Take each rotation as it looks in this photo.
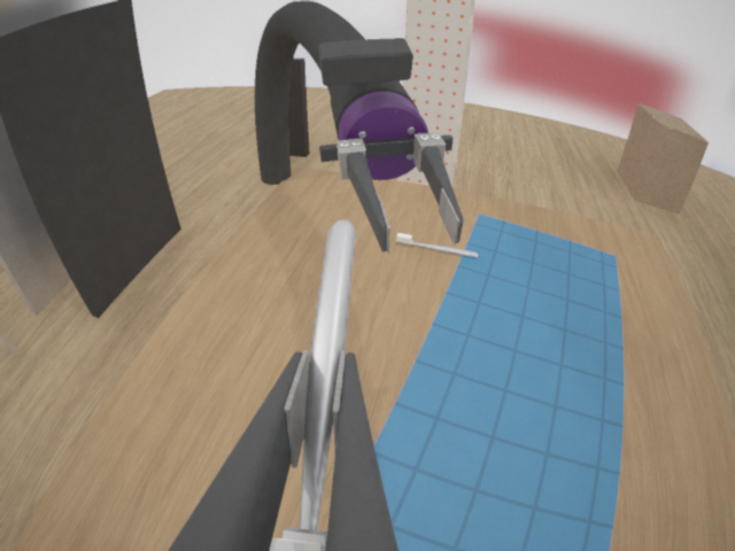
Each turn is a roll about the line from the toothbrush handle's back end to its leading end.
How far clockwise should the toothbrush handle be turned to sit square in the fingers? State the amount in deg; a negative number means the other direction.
17
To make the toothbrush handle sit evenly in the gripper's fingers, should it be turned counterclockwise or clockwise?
Clockwise
